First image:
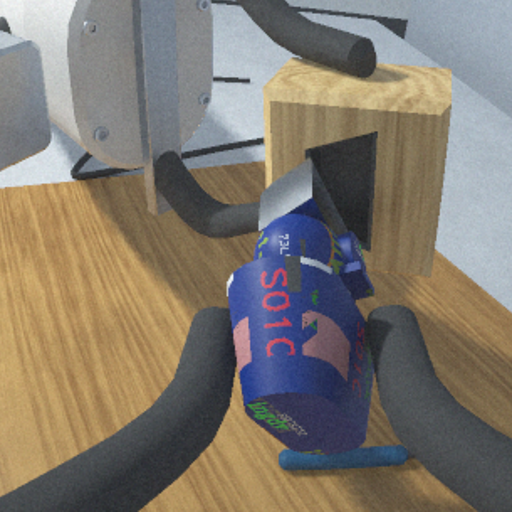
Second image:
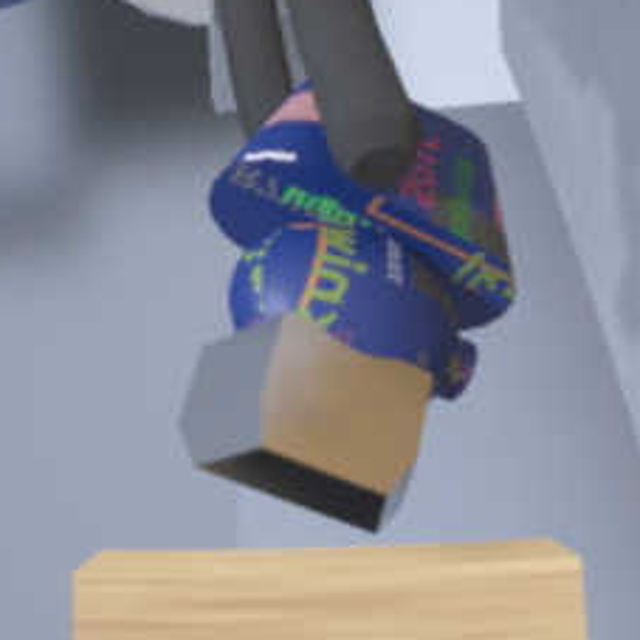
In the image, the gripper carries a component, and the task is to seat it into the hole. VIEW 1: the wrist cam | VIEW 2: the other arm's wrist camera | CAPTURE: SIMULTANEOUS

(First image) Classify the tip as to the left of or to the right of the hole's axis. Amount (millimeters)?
5.5 mm left

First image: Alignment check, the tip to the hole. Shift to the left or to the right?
Right

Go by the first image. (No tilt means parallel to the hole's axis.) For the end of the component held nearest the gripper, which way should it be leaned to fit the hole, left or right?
left

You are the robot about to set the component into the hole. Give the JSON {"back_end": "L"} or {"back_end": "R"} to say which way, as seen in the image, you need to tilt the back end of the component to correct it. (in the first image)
{"back_end": "L"}

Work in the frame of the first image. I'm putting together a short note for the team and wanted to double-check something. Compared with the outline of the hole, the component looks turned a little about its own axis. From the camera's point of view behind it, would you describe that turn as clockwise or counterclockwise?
Counterclockwise

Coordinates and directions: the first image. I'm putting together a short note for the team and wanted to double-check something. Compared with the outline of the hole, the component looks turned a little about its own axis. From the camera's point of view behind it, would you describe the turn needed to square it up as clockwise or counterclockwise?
Clockwise

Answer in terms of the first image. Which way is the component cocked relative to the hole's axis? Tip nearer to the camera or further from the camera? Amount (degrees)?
9° nearer

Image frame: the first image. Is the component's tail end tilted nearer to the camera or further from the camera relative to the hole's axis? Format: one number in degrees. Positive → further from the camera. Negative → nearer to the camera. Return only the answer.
9

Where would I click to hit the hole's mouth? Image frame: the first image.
(339, 191)

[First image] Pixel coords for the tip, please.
(305, 198)

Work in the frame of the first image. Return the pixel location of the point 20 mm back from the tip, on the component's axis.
(306, 282)

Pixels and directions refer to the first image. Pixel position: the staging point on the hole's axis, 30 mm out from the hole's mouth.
(302, 283)

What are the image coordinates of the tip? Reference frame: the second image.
(306, 487)

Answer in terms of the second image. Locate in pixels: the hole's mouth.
(319, 562)

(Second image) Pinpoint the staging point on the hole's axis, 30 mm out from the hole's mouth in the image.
(310, 267)

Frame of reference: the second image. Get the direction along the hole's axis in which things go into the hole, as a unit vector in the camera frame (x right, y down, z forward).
[0.03, 0.95, -0.30]

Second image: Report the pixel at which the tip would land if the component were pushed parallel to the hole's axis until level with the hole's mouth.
(308, 557)

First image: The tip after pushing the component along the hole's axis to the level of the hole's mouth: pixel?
(313, 182)

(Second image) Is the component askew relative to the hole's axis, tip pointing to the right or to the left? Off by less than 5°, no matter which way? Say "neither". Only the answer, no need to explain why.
Left

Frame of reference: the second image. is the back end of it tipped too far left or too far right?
right
